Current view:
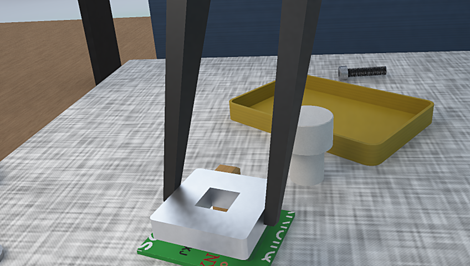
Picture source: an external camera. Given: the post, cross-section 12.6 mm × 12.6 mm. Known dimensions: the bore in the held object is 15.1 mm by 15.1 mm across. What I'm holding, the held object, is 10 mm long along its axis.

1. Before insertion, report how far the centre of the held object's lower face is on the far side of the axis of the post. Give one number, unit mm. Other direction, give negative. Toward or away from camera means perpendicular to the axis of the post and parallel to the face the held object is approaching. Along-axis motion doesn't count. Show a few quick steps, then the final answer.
Leading end at x=219, y=218, post at x=224, y=169
Gap along the axis ≈ 1.0 mm
Pushed straight on, it lands at x=220, y=220
Its miss has a component of 49.4 px towards the camera
Scale that way ≈ 1.12 px/mm
Offset = 49.4 / 1.12 = 44.1 mm
So: -44.1
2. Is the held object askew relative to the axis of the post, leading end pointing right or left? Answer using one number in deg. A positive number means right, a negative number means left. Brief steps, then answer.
Leading end at x=219, y=218
10 mm back along its center line: x=217, y=199
If it were straight, that would be at x=217, y=199
The difference has a component of 0.0 px left
At about 2.3 px/mm, that's 0.0 / 2.3 = 0.0 mm
Its rear end leans asin(0.0 / 10) = 0° that way
So: 0
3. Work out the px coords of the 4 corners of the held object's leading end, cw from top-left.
x=199, y=185, x=281, y=200, x=246, y=261, x=151, y=238
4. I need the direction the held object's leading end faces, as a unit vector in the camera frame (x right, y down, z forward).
[0.07, 0.91, 0.42]
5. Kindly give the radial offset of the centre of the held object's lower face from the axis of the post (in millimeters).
44.4 mm
